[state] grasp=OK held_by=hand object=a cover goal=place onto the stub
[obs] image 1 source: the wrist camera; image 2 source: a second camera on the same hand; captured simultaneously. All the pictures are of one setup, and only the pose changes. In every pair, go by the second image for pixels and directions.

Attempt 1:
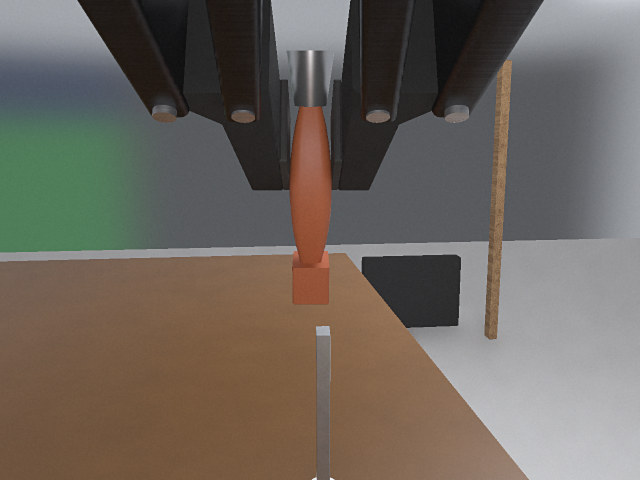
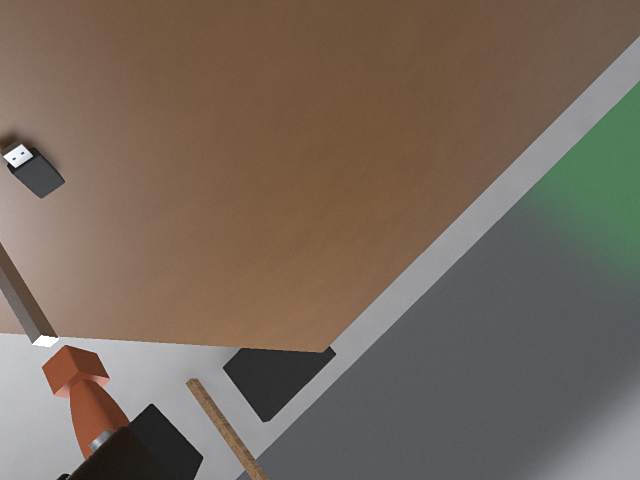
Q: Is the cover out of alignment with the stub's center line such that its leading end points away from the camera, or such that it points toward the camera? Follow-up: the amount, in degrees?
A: Away, 7°
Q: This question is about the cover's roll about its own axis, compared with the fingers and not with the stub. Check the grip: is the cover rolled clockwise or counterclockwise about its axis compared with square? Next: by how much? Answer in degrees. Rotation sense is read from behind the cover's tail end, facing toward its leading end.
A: 0°
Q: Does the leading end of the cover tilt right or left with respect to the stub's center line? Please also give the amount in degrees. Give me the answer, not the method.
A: Right, 4°
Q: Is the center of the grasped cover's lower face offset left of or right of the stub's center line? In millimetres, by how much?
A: Right, 3.2 mm
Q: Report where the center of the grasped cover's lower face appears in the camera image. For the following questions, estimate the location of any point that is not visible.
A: [69, 359]

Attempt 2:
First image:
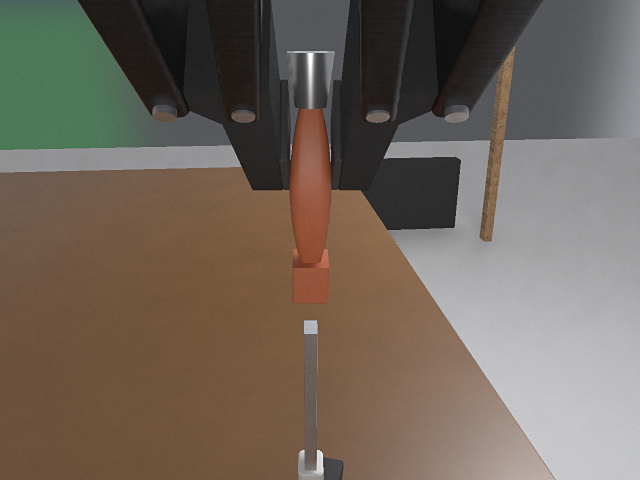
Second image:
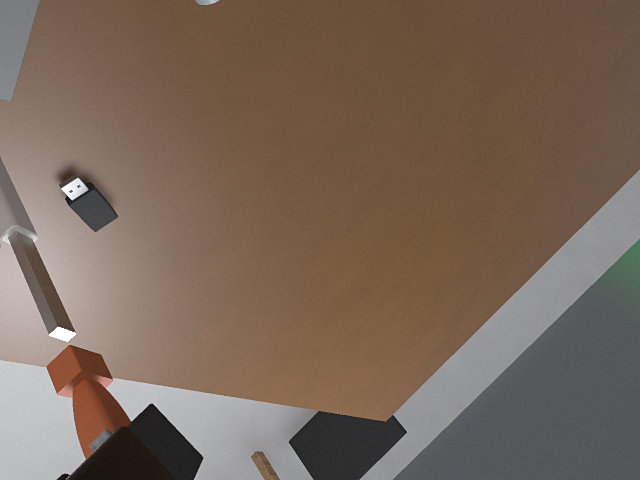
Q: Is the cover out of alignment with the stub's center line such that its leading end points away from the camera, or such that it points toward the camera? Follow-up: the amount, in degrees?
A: 0°
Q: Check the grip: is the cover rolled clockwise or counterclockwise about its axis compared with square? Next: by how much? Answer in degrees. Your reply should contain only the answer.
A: 0°
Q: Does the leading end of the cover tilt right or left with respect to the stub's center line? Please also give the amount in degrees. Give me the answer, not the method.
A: 0°
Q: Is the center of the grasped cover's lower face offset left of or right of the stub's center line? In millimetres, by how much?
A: 0.0 mm
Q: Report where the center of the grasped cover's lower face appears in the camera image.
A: [74, 360]

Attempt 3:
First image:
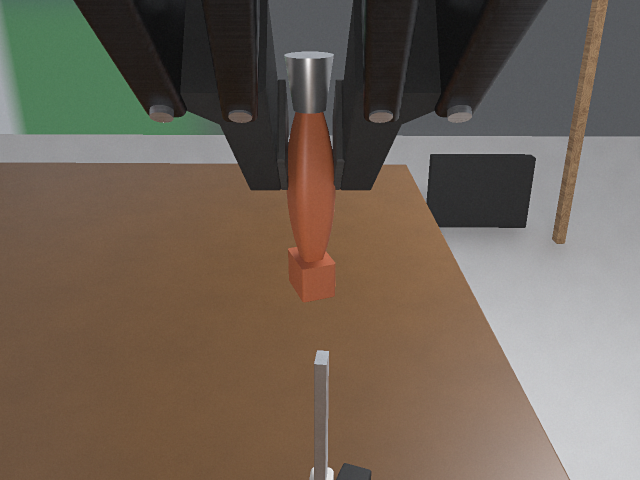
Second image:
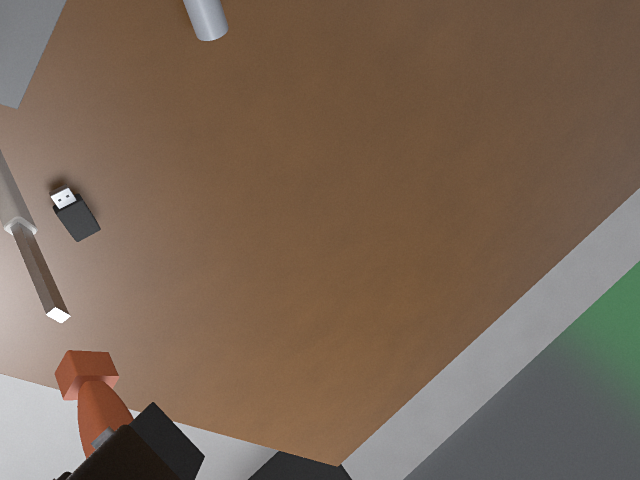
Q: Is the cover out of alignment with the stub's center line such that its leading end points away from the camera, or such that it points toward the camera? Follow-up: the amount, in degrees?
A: Away, 4°
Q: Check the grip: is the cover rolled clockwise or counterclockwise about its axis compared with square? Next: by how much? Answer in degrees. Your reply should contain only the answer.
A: Counterclockwise, 19°
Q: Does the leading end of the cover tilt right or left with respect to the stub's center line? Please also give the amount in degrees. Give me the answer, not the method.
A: Right, 2°
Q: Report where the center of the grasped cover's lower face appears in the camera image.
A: [82, 362]

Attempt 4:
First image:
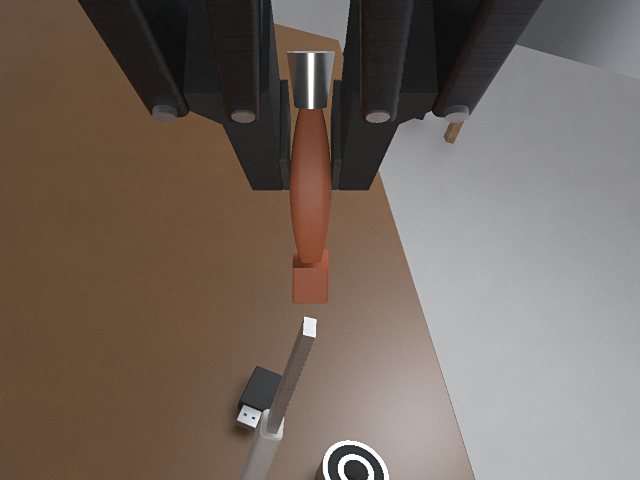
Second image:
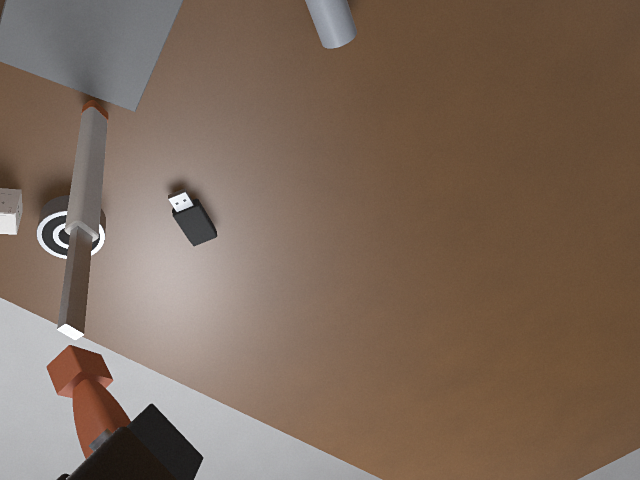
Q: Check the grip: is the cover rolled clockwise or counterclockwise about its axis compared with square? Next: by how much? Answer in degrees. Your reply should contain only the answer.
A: 0°
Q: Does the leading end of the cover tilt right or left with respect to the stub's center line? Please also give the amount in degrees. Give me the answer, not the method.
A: Left, 22°
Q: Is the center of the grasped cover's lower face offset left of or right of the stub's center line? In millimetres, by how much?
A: Right, 2.1 mm
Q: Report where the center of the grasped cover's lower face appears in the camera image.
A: [74, 360]

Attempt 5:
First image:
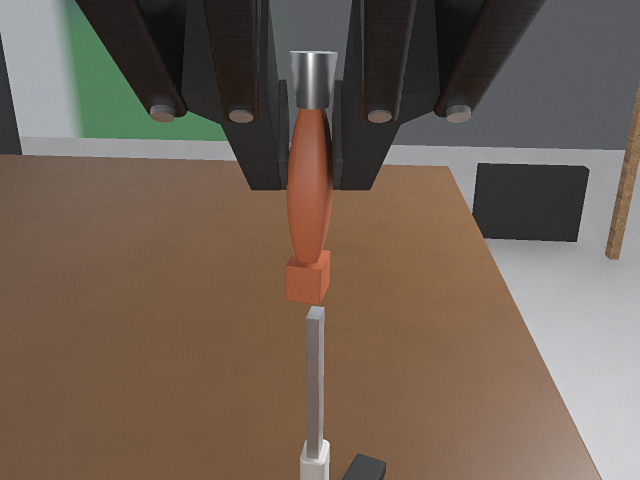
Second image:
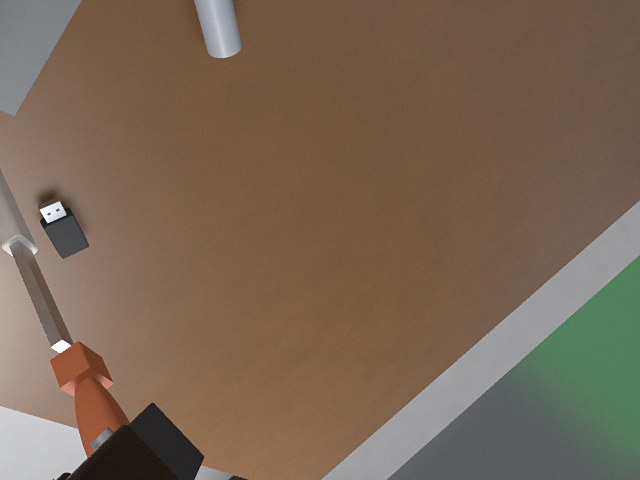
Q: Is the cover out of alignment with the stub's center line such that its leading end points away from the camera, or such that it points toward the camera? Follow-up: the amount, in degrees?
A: Toward, 1°
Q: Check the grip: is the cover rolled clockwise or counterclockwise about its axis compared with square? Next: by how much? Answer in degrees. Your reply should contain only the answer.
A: Clockwise, 13°
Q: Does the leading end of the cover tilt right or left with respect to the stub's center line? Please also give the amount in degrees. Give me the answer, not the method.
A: Right, 1°
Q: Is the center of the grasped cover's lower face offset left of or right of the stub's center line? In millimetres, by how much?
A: Right, 2.2 mm
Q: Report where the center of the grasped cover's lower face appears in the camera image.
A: [76, 358]
